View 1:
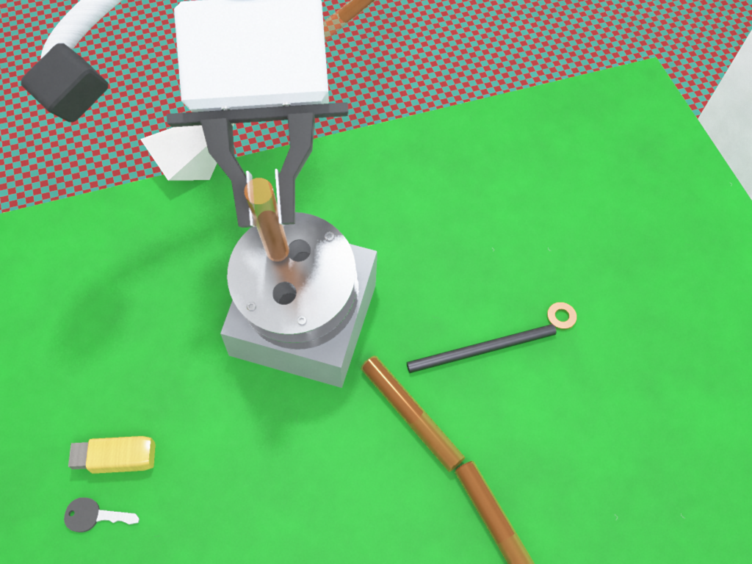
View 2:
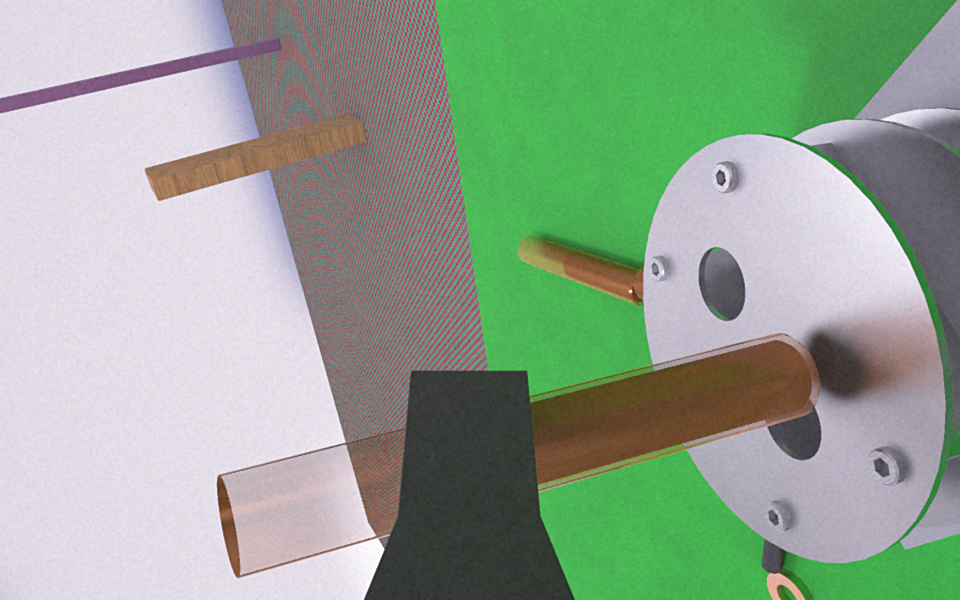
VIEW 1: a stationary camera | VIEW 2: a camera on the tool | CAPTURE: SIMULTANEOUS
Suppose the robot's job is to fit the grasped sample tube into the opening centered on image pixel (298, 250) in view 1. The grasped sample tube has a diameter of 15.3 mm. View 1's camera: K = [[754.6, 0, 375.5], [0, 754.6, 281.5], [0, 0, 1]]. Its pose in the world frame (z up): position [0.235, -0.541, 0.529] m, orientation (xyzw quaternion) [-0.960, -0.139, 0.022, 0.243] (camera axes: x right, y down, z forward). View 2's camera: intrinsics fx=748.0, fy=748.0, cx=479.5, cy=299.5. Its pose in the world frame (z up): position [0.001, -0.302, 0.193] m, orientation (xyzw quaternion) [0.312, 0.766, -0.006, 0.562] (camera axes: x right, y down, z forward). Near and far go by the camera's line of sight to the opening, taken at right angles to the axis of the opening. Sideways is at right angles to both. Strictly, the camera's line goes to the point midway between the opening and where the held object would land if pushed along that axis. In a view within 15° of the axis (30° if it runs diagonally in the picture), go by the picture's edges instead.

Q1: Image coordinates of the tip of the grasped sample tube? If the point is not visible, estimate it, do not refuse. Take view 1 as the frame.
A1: [277, 250]
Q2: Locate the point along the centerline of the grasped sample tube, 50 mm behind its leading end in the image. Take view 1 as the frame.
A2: [268, 223]
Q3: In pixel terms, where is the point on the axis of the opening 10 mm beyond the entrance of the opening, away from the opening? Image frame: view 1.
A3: [297, 245]
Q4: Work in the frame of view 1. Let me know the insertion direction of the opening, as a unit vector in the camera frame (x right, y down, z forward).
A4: [0.03, 0.30, 0.95]
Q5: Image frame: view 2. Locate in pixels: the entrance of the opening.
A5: [790, 419]
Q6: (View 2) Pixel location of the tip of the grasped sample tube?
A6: [792, 373]
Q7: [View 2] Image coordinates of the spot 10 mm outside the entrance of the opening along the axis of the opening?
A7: [747, 431]
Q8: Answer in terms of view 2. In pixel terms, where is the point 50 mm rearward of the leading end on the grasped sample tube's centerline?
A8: [533, 443]
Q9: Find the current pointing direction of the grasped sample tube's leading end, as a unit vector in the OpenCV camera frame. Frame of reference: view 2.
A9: [0.95, -0.20, 0.25]
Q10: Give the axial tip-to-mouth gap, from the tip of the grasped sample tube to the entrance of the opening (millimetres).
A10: 4.4 mm
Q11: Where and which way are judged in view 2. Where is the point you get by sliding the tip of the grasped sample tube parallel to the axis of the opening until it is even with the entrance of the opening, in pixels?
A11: [812, 368]
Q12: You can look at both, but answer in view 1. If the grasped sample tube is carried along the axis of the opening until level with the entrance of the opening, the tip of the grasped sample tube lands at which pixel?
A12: [278, 253]
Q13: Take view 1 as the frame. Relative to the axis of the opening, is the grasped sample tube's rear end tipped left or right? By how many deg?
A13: right, 2 deg
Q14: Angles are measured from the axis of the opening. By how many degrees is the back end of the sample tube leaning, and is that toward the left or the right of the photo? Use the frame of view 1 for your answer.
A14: 2°, toward the right.
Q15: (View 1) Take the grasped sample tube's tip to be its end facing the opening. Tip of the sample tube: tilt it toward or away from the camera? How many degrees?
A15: Toward, 2°
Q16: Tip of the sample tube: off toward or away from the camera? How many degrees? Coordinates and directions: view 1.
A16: Away, 2°
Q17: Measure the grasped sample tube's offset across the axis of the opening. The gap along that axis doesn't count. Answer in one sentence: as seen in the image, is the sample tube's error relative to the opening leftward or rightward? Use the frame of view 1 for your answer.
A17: Its error is leftward.
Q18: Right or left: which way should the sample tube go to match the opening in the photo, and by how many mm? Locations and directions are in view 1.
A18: Right, 13.1 mm
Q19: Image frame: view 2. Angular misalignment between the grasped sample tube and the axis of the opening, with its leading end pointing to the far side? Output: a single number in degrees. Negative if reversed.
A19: -3
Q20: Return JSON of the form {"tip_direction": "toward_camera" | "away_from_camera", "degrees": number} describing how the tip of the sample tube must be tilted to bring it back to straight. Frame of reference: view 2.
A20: {"tip_direction": "away_from_camera", "degrees": 3}
